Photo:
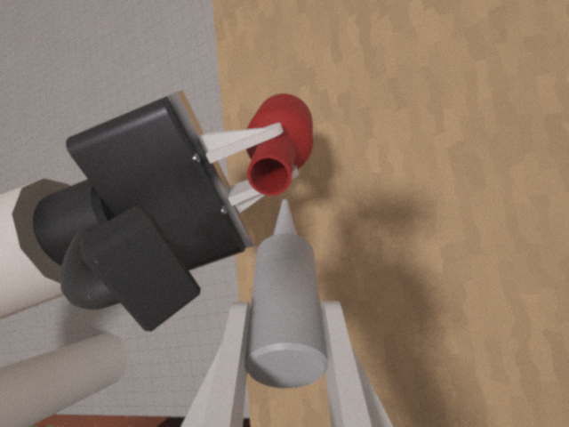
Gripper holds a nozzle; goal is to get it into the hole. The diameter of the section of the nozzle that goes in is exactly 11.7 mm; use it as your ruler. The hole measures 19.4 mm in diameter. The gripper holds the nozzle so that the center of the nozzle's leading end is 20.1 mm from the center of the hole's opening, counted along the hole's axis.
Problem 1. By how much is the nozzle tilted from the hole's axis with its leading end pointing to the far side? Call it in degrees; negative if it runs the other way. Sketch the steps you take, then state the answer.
Leading end at [284, 201]
50 mm back along its center line: [285, 290]
If it were straight, that would be at [272, 284]
The difference has a component of 3.0 px to the far side
At about 2.29 px/mm, that's 3.0 / 2.29 = 1.3 mm
Its back end leans asin(1.3 / 50) = 1° that way, so its leading end points to the near side
Answer: -1
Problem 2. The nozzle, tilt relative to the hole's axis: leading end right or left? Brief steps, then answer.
Leading end at [284, 201]
50 mm back along its center line: [285, 290]
If it were straight, that would be at [272, 284]
The difference has a component of 14.3 px right
At about 3.26 px/mm, that's 14.3 / 3.26 = 4.4 mm
Its back end leans asin(4.4 / 50) = 5° that way, so its leading end points left
Answer: left
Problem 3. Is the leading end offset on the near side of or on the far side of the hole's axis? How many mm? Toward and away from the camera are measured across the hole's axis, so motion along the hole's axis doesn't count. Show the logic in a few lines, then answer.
Leading end at [284, 201], hole at [269, 176]
Gap along the axis ≈ 20.1 mm
Pushed straight in, it lands at [288, 181]
Its miss has a component of 1.2 px to the far side
Scale that way ≈ 1.77 px/mm
Offset = 1.2 / 1.77 = 0.7 mm
Answer: 0.7 mm to the far side
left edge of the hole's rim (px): [250, 171]
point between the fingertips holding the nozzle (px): [285, 307]
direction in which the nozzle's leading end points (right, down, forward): [0.00, -0.57, 0.82]
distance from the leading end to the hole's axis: 9.9 mm
